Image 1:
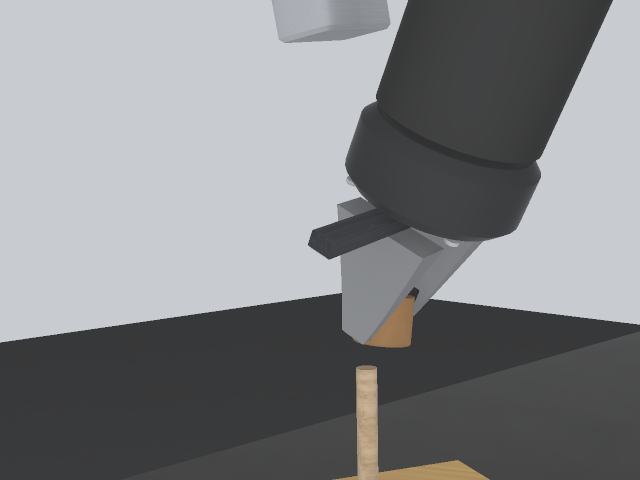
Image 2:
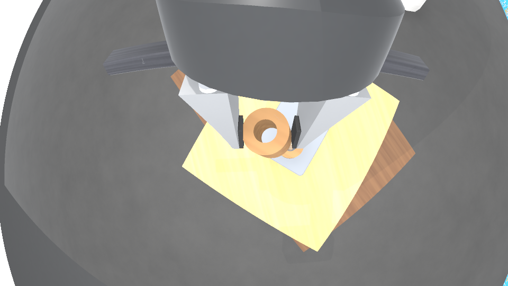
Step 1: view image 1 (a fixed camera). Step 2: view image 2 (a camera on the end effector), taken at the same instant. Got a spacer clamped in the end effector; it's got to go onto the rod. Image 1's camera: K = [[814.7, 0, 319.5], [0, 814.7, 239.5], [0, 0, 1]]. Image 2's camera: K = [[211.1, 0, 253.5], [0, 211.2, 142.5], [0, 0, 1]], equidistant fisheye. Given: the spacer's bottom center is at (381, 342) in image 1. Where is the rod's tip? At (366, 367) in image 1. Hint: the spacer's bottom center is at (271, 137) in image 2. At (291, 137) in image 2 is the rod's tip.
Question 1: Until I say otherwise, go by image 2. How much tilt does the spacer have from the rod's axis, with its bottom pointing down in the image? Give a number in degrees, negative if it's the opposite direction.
3
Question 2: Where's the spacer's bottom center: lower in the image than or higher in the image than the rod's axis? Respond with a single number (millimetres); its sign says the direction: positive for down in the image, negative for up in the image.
0.7
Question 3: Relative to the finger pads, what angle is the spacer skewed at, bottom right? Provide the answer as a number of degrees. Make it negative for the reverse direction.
14
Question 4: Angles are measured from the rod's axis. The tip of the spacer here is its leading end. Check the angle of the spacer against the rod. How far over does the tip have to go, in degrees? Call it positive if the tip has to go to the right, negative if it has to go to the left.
-5°
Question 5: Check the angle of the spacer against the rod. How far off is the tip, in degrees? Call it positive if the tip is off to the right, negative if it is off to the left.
+5°
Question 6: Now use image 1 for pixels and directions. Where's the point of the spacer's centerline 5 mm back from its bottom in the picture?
(382, 328)
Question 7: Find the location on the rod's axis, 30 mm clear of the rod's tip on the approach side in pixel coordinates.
(365, 283)
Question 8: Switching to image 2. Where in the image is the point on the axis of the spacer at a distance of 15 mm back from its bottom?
(266, 132)
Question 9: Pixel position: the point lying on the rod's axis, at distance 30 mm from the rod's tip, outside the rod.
(293, 129)
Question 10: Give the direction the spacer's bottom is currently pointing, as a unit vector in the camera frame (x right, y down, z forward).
[0.23, 0.14, 0.96]
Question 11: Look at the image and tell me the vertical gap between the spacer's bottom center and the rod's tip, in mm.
7.3 mm
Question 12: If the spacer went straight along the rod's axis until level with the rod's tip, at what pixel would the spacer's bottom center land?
(272, 139)
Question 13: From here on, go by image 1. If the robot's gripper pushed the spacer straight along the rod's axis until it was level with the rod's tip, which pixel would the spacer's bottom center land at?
(381, 361)
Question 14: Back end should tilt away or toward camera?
toward
